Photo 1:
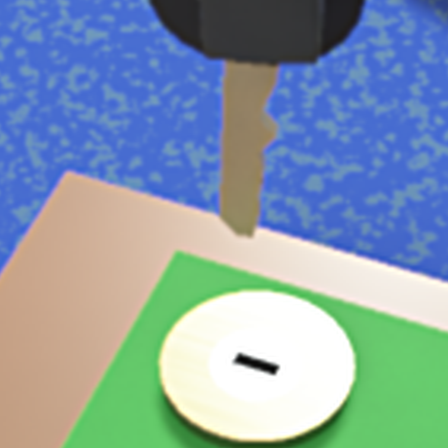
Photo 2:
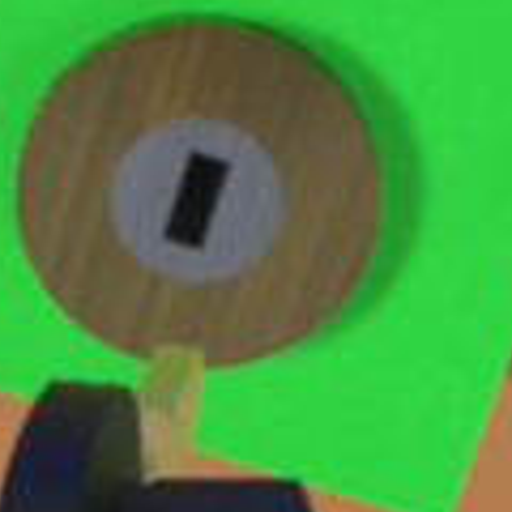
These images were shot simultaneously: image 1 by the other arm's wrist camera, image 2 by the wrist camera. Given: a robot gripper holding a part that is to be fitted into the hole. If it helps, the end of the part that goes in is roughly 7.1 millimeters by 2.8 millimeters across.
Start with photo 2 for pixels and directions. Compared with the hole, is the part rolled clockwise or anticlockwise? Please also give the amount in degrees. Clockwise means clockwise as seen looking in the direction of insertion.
16 degrees anticlockwise
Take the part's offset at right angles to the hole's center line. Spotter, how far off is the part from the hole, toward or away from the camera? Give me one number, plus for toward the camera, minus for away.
-2 mm
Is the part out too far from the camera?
Yes
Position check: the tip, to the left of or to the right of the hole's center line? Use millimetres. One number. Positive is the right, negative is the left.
0
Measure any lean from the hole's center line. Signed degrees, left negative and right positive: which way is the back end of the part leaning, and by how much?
-5°
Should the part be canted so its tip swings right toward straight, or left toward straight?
Left
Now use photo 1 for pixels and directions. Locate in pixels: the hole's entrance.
(256, 364)
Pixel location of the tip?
(245, 230)
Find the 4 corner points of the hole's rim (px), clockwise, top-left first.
(236, 349), (284, 364), (276, 379), (228, 364)
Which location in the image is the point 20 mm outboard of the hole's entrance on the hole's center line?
(257, 269)
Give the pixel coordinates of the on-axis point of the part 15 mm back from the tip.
(249, 141)
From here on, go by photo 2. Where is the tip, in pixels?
(181, 361)
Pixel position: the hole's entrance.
(196, 200)
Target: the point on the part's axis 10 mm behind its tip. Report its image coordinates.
(158, 419)
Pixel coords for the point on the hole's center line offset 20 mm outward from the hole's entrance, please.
(183, 295)
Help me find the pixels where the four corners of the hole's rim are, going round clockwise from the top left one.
(191, 149), (231, 162), (201, 251), (162, 238)
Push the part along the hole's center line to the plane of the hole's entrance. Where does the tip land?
(200, 221)
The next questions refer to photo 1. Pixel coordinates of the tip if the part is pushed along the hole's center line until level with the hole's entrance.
(245, 365)
